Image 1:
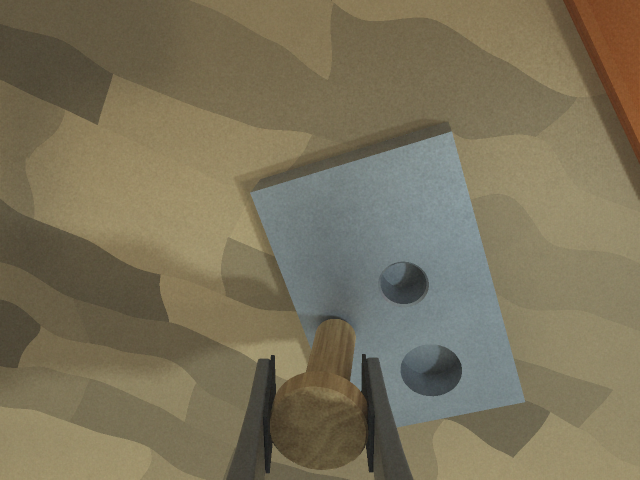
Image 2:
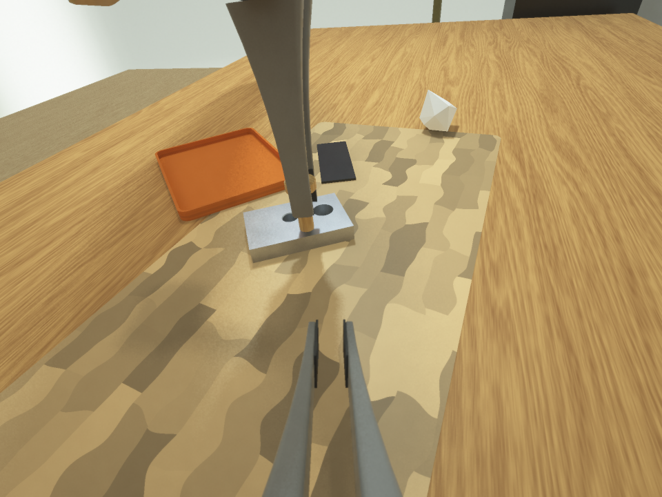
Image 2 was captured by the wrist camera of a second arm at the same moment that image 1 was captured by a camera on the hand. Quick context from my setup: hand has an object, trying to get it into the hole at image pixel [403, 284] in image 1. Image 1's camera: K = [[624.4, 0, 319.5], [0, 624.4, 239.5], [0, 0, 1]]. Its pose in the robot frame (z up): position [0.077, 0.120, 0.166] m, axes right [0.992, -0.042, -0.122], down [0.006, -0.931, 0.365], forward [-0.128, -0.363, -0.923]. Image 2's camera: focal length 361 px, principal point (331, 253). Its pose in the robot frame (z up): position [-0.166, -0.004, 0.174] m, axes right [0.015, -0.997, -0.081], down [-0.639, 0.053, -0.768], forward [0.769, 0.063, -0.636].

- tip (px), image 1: (335, 336)
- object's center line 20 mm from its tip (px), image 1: (327, 377)
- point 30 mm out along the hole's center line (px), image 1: (403, 342)
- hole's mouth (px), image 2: (289, 217)
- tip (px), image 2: (306, 227)
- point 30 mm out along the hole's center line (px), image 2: (283, 184)
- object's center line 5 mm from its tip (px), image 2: (306, 222)
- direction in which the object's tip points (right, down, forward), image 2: [0.08, 0.77, 0.64]
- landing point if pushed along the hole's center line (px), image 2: (307, 229)
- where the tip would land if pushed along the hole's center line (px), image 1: (336, 333)

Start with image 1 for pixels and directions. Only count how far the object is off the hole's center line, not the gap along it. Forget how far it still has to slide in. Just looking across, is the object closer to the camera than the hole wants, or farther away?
farther away

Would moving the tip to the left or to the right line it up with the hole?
right

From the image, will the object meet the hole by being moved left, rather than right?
No
